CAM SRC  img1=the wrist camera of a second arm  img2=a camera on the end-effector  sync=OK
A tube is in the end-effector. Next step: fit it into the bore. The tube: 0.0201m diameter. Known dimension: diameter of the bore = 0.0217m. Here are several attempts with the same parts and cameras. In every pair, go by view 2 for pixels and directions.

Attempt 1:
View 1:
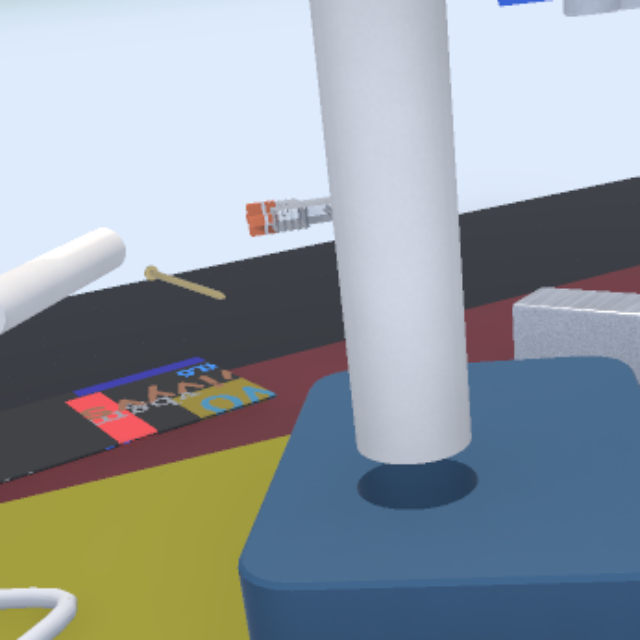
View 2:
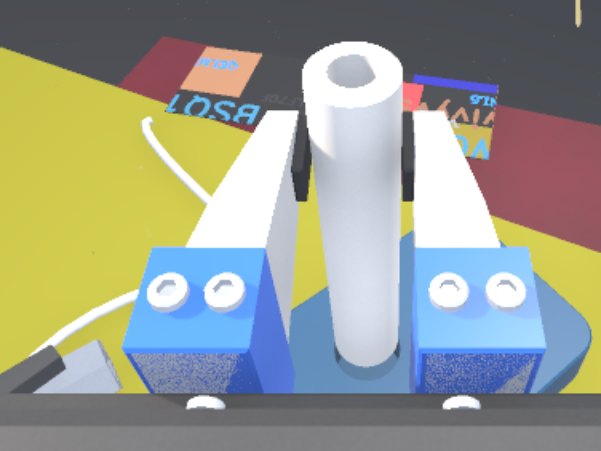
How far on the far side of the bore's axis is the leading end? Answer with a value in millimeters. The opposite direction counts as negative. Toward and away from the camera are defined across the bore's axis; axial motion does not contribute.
0.0
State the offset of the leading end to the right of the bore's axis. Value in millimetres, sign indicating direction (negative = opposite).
0.0
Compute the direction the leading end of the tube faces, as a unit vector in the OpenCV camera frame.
[0.00, 0.70, 0.72]

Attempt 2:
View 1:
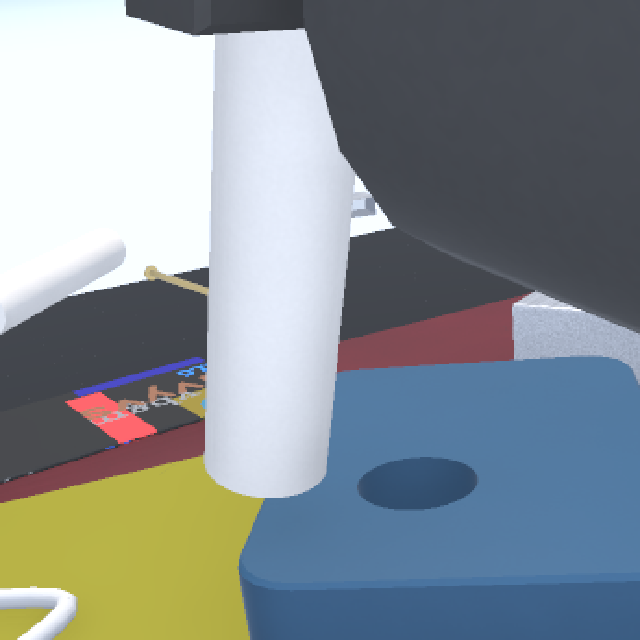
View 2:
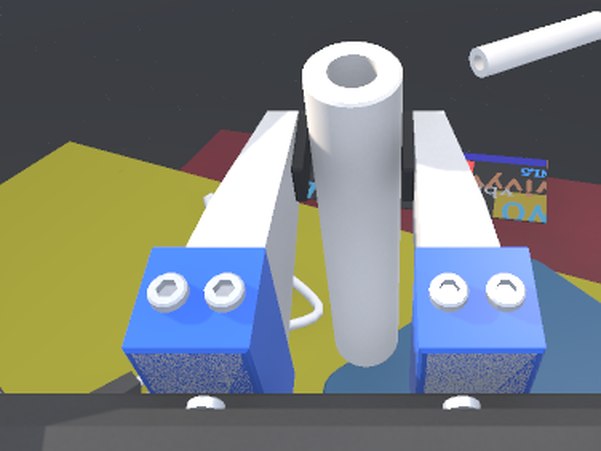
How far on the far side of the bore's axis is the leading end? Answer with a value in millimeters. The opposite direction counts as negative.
9.6
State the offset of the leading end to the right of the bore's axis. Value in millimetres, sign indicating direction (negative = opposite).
-25.8
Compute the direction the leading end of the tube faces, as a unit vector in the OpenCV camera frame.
[0.00, 0.70, 0.72]
